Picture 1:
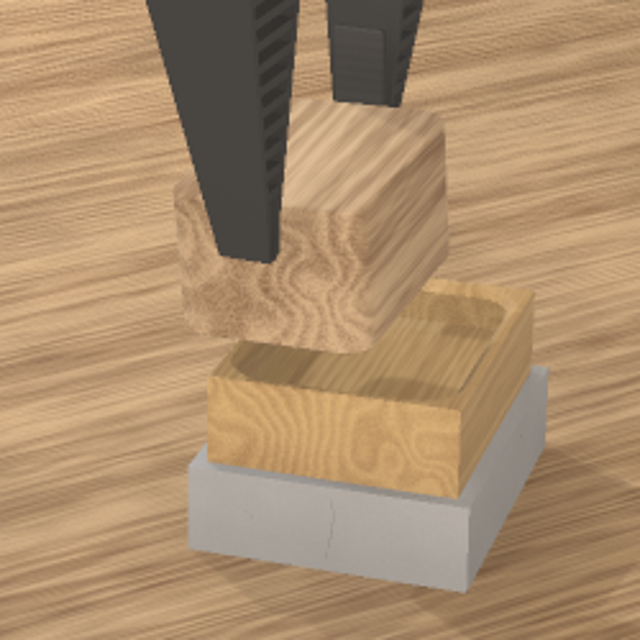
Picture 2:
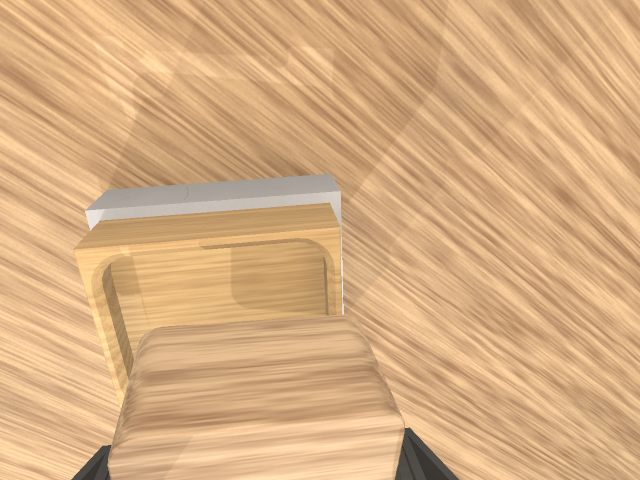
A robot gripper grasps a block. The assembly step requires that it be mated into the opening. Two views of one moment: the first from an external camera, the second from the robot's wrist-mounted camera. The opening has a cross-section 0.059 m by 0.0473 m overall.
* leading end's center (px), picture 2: [256, 386]
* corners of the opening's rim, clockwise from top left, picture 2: [92, 262], [326, 242], [332, 383], [132, 406]
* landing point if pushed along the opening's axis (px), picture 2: [256, 357]
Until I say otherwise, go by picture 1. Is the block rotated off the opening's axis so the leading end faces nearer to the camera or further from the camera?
further
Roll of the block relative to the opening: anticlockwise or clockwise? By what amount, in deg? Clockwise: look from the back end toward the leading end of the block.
5° clockwise
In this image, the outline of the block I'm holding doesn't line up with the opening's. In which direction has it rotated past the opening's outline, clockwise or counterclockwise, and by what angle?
Clockwise, 5°.
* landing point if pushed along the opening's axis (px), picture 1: [318, 339]
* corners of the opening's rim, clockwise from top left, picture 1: [312, 268], [514, 294], [447, 401], [230, 371]
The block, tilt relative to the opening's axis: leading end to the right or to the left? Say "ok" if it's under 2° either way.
right
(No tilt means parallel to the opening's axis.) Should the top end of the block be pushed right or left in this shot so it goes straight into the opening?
Right.
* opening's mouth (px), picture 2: [224, 329]
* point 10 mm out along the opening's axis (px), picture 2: [221, 352]
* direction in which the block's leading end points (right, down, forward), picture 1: [0.08, 0.89, 0.45]
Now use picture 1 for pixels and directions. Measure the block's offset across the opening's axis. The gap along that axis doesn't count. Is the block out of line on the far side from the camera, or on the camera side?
On the camera side, 5 mm.
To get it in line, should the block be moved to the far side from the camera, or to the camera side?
To the far side from the camera, 5 mm.
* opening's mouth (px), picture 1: [376, 331]
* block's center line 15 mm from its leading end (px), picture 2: [260, 433]
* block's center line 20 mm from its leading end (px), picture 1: [314, 203]
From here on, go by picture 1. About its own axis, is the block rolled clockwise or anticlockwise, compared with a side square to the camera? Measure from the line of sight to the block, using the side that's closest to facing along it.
clockwise
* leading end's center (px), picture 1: [319, 288]
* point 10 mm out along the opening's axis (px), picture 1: [377, 289]
